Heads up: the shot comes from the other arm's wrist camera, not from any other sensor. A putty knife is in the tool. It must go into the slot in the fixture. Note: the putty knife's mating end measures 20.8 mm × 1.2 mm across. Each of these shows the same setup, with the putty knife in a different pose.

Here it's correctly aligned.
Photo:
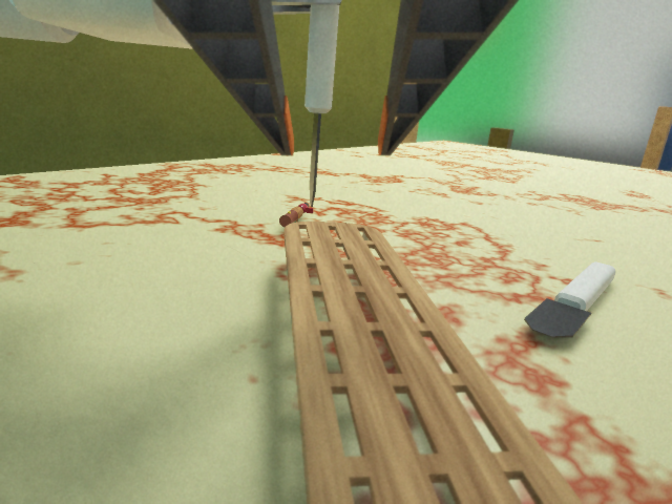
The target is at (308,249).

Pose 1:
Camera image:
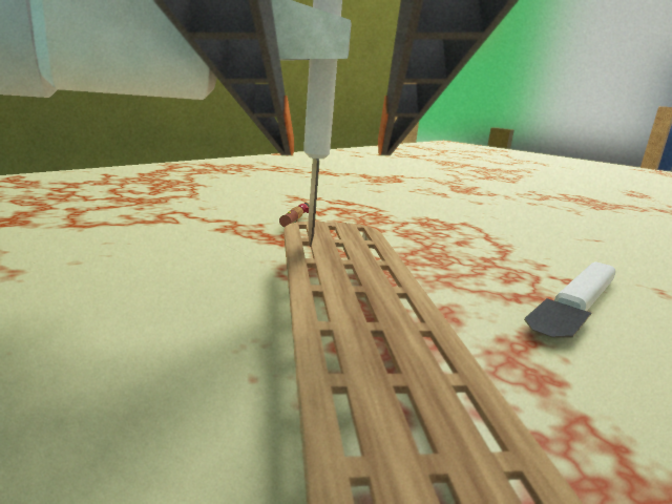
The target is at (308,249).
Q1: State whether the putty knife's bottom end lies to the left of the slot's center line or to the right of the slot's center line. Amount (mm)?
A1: right, 1 mm
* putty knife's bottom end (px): (309,244)

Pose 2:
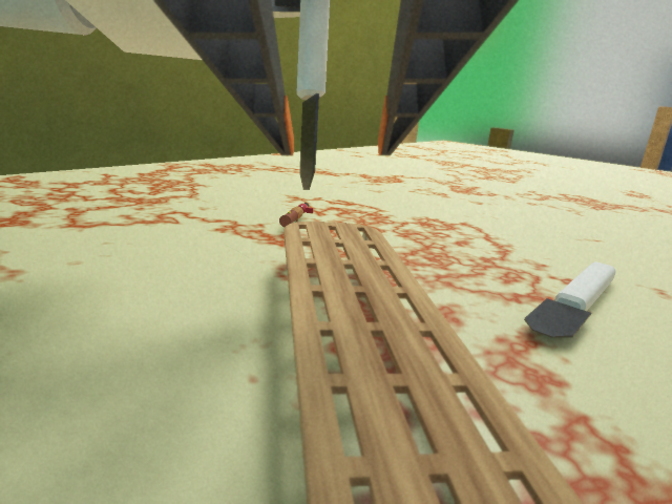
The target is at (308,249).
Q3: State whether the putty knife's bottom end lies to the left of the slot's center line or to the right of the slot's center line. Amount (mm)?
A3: left, 3 mm
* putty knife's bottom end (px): (306,189)

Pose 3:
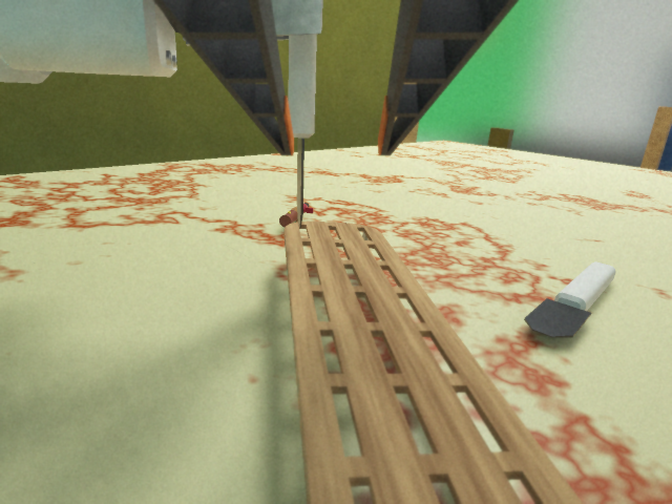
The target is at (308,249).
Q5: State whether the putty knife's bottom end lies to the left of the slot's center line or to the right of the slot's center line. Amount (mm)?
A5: left, 5 mm
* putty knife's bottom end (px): (299,225)

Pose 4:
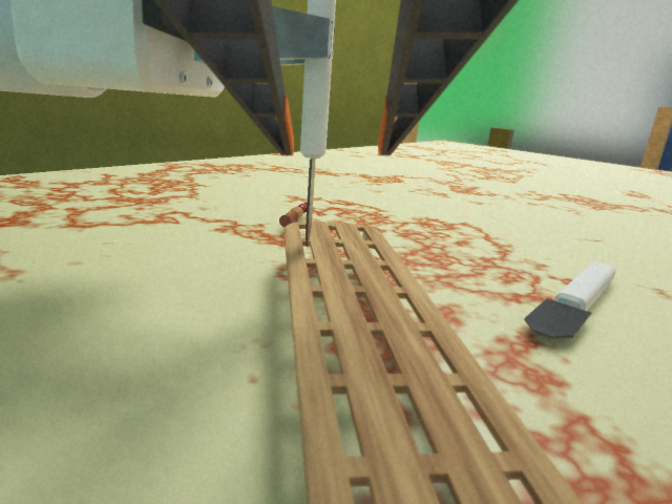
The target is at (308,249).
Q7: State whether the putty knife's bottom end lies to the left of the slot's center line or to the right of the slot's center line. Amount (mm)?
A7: 0 mm
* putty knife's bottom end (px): (307,244)

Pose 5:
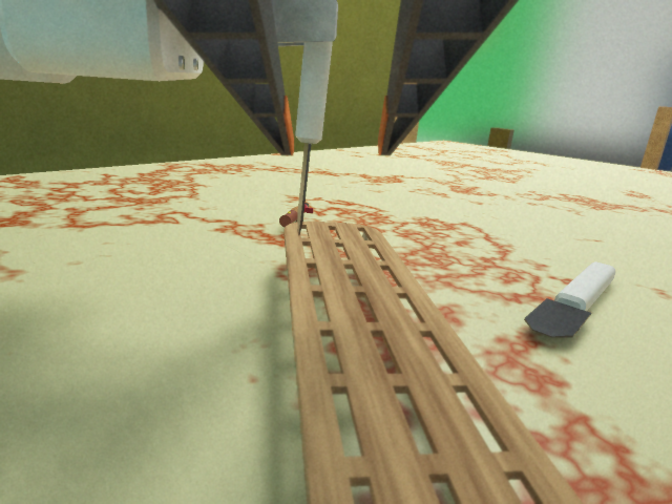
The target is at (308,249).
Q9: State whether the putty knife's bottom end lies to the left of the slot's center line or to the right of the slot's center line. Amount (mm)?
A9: left, 5 mm
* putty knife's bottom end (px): (298,233)

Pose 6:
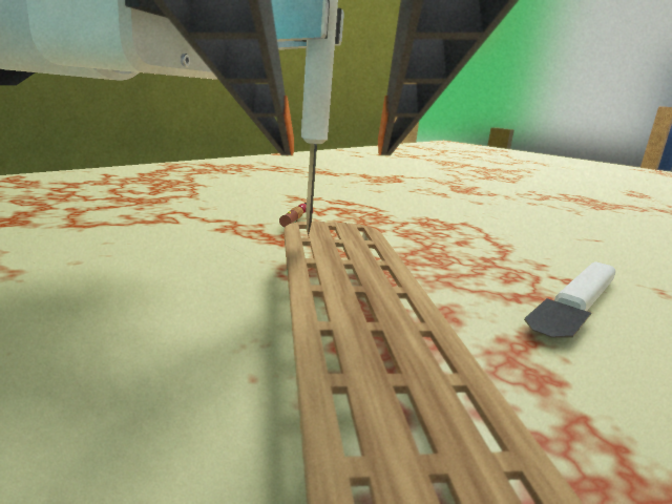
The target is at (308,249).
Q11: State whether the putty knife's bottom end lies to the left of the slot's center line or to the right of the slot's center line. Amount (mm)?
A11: left, 1 mm
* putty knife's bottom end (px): (307,231)

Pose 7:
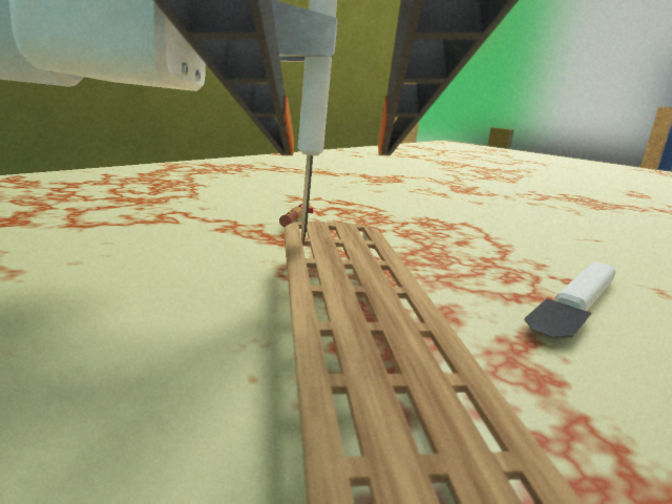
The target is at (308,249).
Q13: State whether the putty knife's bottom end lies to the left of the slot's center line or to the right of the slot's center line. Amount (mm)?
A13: left, 3 mm
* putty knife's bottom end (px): (302,241)
